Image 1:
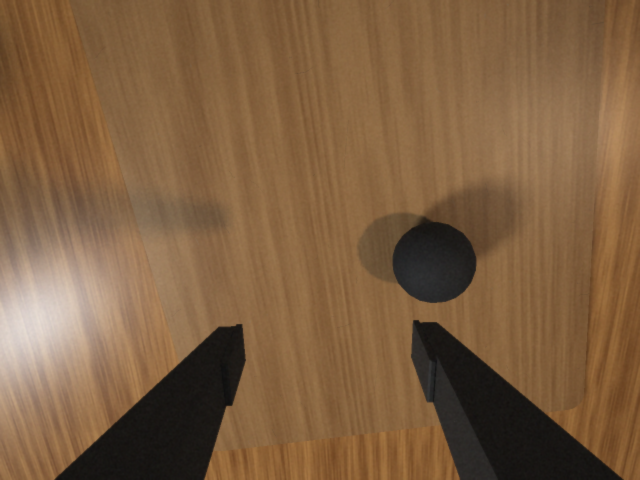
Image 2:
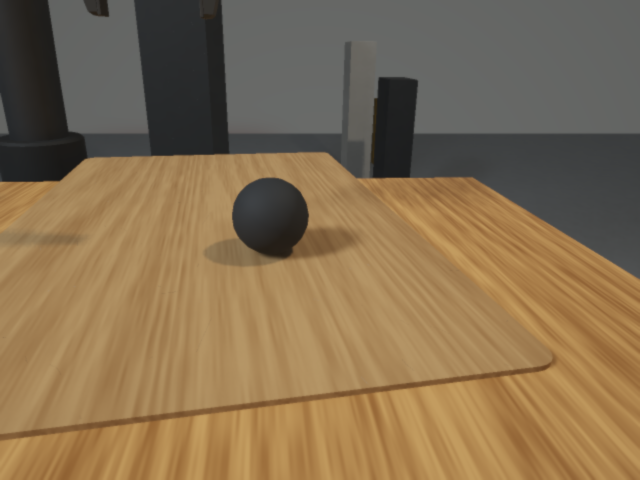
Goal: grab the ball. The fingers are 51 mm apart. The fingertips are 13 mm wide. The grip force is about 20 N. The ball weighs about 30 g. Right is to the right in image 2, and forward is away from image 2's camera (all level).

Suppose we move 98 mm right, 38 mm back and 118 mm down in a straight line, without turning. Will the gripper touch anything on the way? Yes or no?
Yes
